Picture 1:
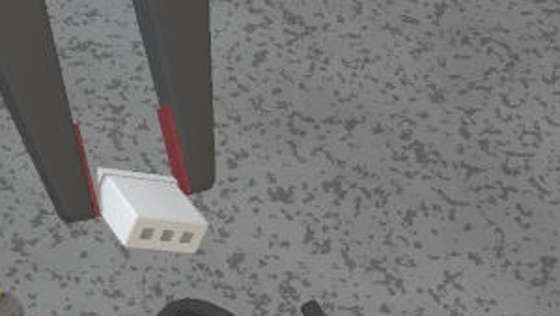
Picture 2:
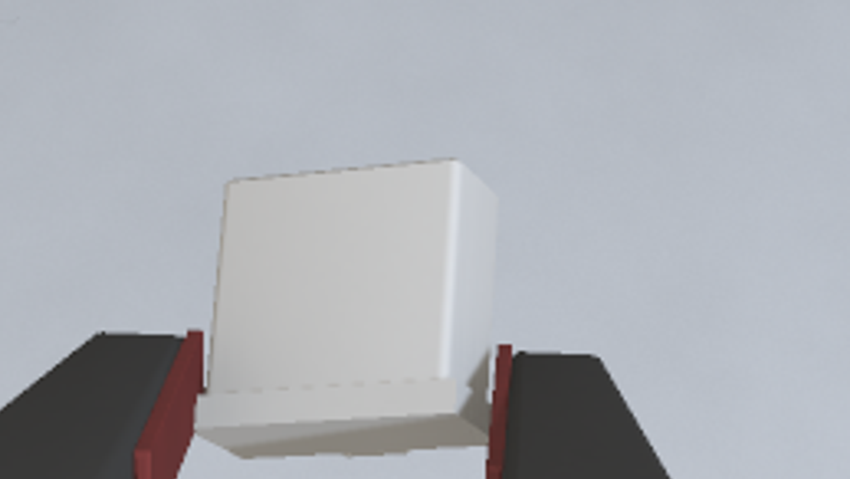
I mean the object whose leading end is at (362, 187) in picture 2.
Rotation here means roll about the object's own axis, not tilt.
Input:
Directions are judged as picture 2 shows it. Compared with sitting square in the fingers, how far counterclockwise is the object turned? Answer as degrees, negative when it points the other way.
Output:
21
